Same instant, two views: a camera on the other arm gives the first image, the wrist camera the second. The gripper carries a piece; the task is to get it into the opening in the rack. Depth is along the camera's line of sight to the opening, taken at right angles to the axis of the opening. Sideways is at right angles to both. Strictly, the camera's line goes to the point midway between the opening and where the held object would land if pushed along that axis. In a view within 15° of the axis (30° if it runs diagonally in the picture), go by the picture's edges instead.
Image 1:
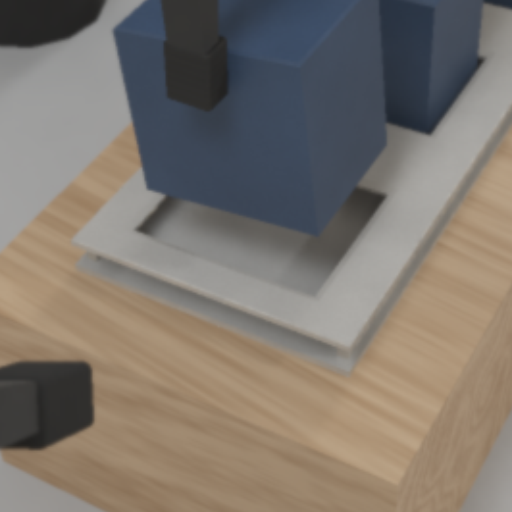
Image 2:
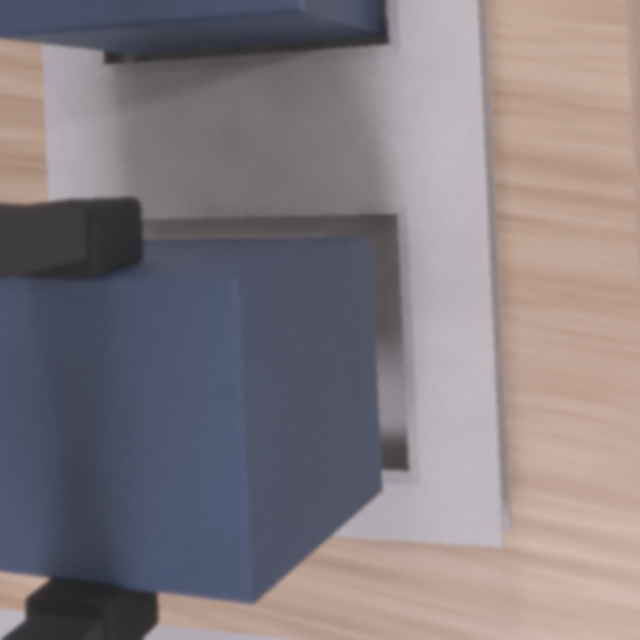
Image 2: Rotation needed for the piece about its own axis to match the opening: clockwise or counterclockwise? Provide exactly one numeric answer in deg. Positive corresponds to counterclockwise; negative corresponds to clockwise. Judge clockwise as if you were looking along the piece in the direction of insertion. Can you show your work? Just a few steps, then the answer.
Across its leading end, its midline runs from [228, 242] to [239, 473]
Matched to the opening, that would run from [228, 242] to [239, 473]
So it's rolled about 0°
=> 0

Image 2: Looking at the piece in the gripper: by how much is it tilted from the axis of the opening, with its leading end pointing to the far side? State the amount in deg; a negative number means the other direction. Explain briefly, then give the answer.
Leading end at [234, 357]
30 mm back along its center line: [143, 396]
If it were straight, that would be at [159, 396]
The difference has a component of 14.7 px to the far side
At about 6.31 px/mm, that's 14.7 / 6.31 = 2.3 mm
Its rear end leans asin(2.3 / 30) = 4° that way, so its leading end points to the near side
=> -4

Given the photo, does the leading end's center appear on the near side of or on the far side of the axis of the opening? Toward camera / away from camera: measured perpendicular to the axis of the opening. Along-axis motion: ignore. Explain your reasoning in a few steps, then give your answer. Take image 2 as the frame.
Image 2: leading end at [234, 357], opening at [251, 341]
Image 1: leading end at [267, 169], opening at [261, 209]
Let g be the gap along the axis, d the offset away from image 2's camera, and s the offset downward in image 2
s ≈ 1.2 mm
In image 2 it looks 3.7 mm out along the axis: 0.38 g + 0.93 d - 0.01 s = 3.7
In image 1 it looks 10.4 mm out along the axis: 0.75 g + 0.06 d - 0.66 s = 10.4
Solving: g = 15.1 mm, d = -2.2 mm
=> near side

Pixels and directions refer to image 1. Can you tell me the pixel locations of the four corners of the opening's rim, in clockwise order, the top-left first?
[216, 136], [388, 191], [314, 294], [133, 227]

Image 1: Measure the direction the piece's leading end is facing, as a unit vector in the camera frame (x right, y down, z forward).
[0.14, 0.78, 0.61]

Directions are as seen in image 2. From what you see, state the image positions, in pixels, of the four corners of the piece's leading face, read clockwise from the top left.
[102, 242], [368, 241], [379, 484], [112, 463]

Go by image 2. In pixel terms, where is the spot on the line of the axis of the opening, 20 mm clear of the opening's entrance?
[209, 362]

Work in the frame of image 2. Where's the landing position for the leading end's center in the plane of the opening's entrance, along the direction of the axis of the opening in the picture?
[263, 342]

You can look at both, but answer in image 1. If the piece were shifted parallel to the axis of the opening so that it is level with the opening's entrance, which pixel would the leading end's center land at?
[269, 212]
